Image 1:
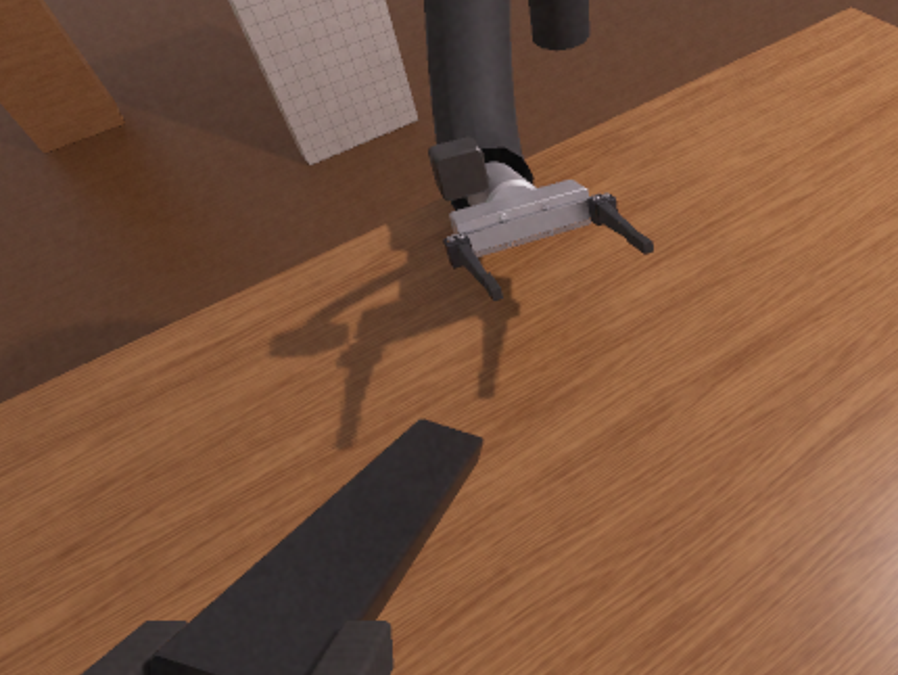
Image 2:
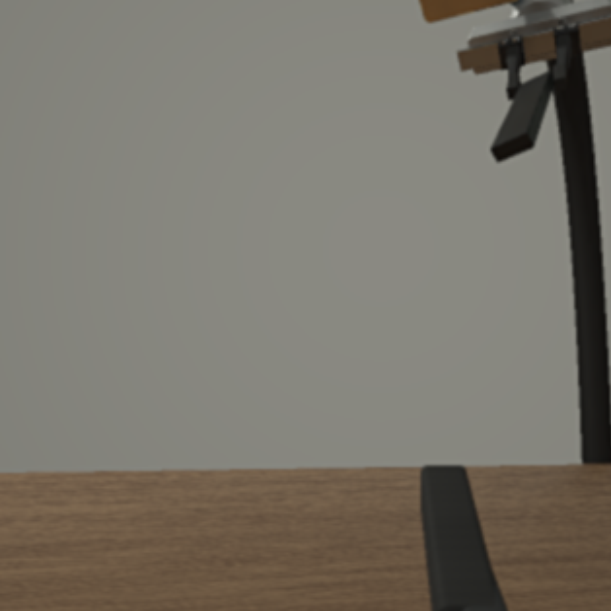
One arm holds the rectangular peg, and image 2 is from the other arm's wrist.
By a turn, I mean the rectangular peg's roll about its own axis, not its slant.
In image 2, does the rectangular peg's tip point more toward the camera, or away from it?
toward
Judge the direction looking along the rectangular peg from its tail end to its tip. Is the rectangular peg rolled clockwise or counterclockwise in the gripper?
clockwise
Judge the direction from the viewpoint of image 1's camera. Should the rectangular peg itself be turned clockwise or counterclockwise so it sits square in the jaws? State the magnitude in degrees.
counterclockwise, 17°
